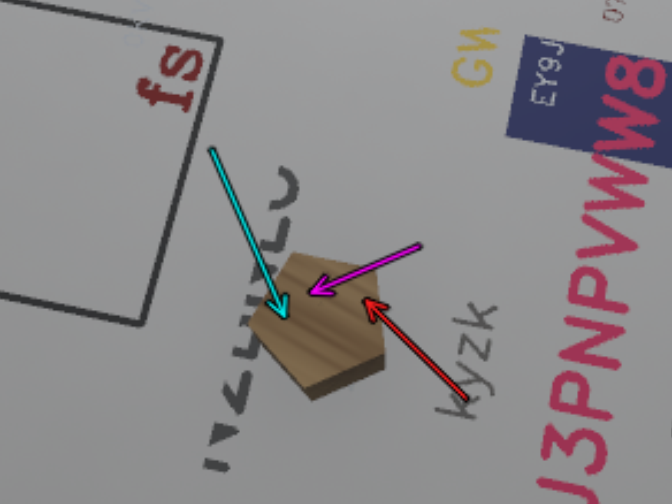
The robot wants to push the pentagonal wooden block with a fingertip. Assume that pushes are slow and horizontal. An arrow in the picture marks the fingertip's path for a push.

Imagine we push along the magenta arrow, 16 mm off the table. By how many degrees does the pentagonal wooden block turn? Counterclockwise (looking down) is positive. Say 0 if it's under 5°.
32

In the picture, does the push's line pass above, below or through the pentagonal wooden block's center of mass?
Above it
